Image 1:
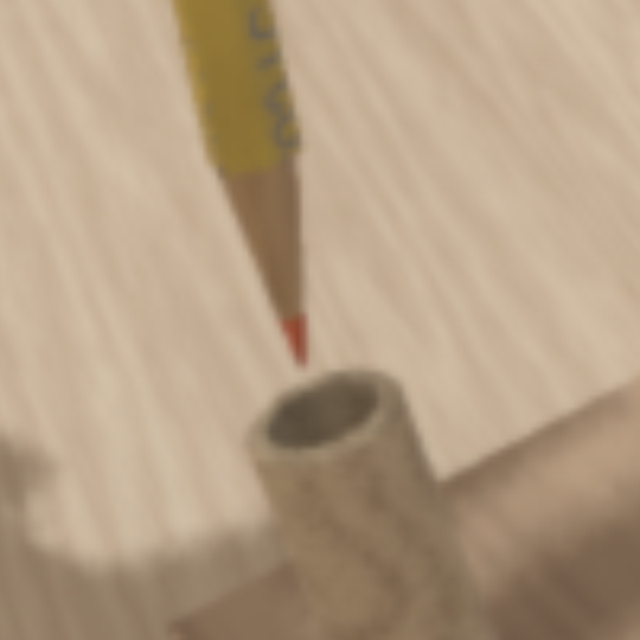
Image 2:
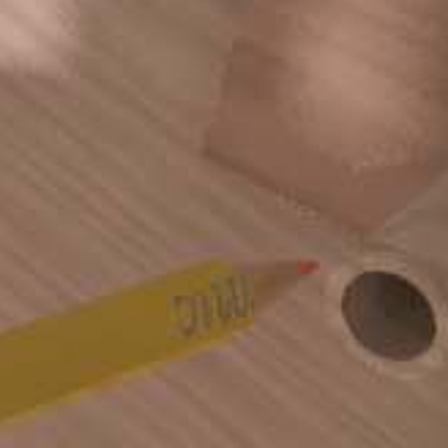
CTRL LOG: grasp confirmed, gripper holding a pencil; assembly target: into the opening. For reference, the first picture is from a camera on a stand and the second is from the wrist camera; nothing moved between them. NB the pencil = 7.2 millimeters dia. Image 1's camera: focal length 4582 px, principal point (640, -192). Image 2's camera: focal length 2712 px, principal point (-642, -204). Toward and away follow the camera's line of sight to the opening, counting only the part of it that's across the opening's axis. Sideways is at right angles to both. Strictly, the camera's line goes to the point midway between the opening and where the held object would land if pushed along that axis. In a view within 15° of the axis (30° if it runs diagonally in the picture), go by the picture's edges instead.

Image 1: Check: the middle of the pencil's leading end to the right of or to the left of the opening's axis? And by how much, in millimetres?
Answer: Left, 0.1 mm

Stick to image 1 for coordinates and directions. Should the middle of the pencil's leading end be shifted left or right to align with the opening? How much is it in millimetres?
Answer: Right, 0.1 mm

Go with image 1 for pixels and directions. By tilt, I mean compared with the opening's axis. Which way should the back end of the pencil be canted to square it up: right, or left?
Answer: It should be canted left.

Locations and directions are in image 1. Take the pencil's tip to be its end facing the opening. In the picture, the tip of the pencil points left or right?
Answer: left

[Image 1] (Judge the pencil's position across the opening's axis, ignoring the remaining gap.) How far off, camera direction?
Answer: 7.4 mm too far from the camera.

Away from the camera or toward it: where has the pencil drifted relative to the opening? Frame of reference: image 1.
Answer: Away from it

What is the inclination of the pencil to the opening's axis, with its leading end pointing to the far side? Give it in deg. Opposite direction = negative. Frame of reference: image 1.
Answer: -8

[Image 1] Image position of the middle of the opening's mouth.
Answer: (323, 414)

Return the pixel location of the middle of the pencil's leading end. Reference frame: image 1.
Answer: (302, 365)

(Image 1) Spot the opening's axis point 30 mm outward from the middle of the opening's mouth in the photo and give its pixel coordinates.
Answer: (185, 58)

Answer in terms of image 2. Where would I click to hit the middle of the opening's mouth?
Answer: (388, 316)

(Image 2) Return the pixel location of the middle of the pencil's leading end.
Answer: (315, 264)

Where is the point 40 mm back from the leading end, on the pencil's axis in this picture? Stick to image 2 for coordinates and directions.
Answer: (63, 357)

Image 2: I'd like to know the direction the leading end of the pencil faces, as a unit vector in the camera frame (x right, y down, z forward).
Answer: [0.73, -0.07, 0.68]

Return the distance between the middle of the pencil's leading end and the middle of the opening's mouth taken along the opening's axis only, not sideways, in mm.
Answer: 0.2 mm

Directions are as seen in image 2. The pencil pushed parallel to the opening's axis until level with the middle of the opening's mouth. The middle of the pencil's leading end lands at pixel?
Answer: (316, 263)

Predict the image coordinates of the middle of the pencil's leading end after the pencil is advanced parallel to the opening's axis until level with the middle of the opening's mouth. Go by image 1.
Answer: (303, 368)

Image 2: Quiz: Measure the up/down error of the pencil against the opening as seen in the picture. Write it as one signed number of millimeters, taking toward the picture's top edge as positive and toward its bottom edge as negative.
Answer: +7.2 mm

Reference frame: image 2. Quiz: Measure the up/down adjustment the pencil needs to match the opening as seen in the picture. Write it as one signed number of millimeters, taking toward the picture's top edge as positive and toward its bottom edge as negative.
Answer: -7.2 mm
